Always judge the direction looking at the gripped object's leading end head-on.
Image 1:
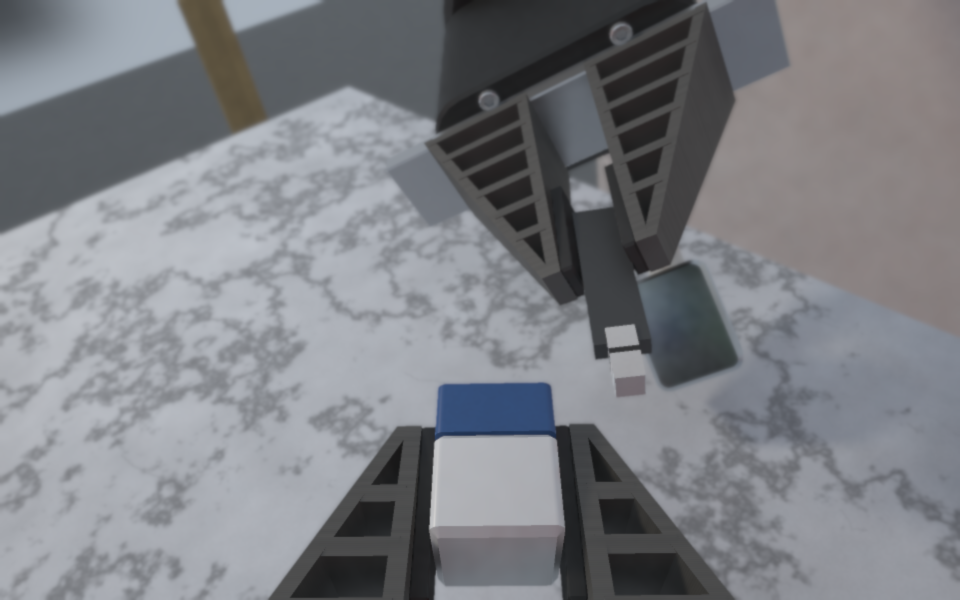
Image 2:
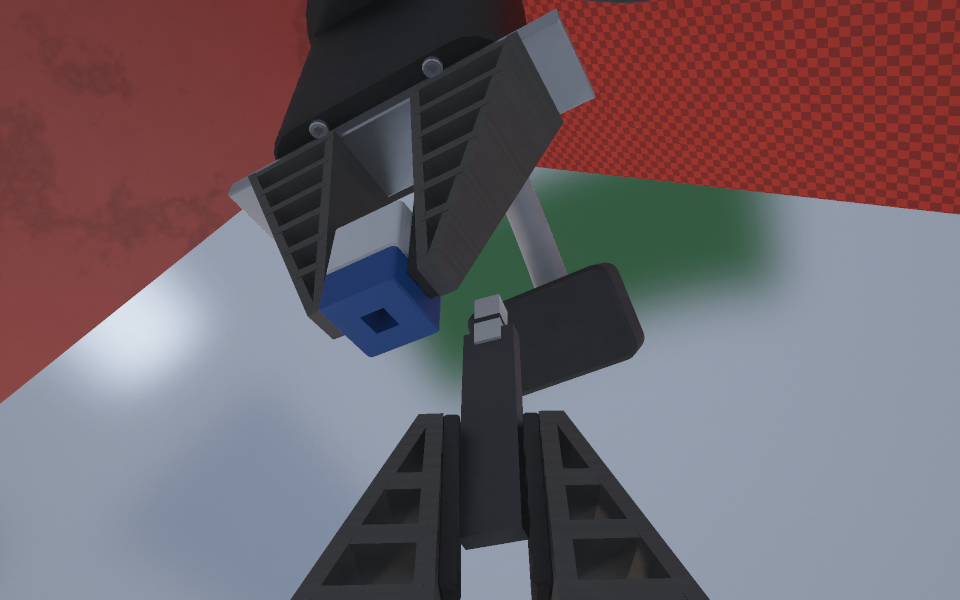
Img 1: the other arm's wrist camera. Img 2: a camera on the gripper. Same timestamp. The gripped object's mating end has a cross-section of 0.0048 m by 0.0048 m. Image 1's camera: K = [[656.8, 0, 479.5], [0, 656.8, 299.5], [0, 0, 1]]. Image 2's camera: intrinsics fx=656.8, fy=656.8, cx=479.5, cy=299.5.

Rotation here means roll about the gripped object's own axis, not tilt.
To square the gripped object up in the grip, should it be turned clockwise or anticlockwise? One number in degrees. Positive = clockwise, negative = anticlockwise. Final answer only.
-18
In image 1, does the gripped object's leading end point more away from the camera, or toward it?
toward
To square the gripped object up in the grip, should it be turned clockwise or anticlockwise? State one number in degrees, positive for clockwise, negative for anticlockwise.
-18
